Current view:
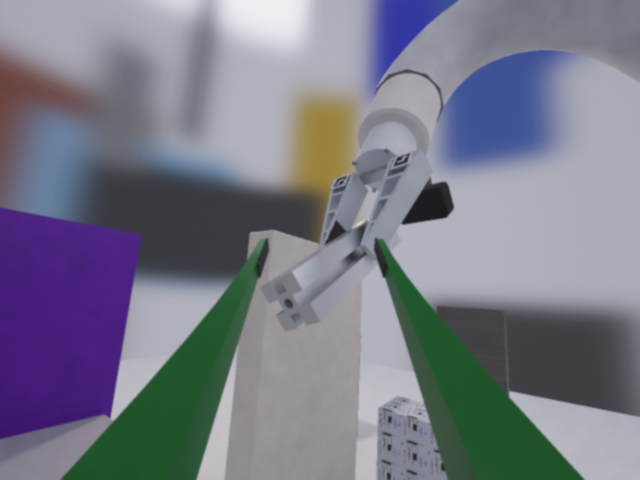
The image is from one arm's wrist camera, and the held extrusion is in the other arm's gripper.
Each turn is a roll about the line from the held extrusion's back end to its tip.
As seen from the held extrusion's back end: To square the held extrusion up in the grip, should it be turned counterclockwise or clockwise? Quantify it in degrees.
12.8° counterclockwise

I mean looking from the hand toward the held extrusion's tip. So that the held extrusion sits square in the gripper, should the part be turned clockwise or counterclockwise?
Counterclockwise

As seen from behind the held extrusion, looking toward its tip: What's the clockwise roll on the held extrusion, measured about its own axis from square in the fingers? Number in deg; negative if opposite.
12.8
